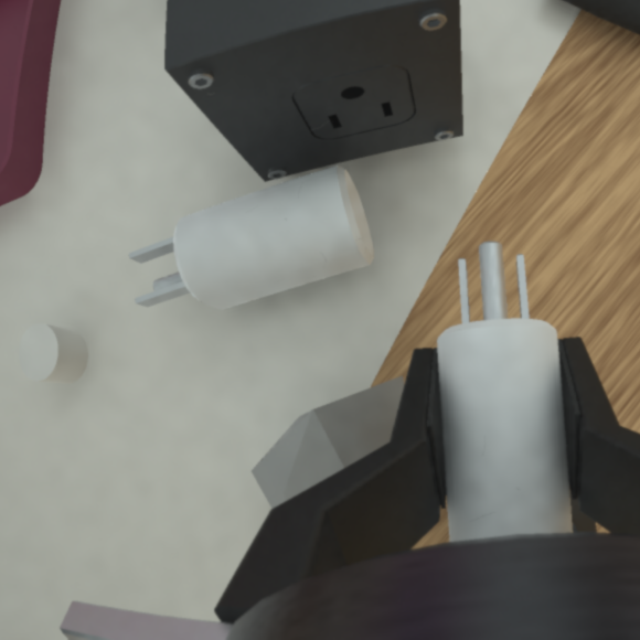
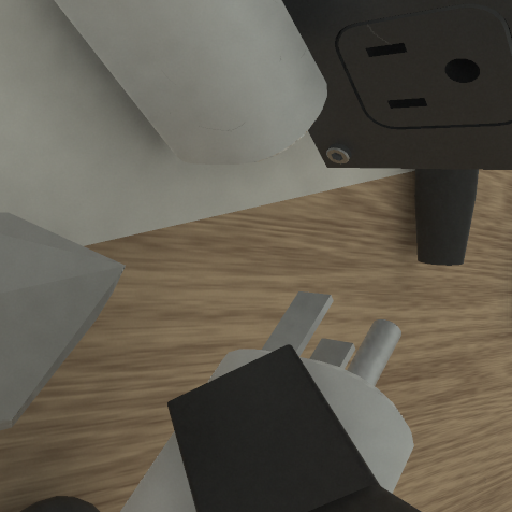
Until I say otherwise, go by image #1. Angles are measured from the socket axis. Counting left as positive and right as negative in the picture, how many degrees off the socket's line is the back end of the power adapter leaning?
8.9°
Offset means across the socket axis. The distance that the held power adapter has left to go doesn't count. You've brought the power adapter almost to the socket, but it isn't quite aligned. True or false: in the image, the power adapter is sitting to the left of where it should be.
False
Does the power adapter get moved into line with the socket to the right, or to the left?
left
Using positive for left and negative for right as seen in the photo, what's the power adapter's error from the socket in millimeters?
-22 mm
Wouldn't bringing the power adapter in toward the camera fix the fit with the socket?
Yes
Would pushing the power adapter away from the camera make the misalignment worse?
Yes
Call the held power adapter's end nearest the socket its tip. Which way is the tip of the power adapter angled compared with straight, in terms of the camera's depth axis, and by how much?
Away from the camera, 3.7°
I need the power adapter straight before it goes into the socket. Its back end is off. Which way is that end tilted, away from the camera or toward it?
Toward the camera.
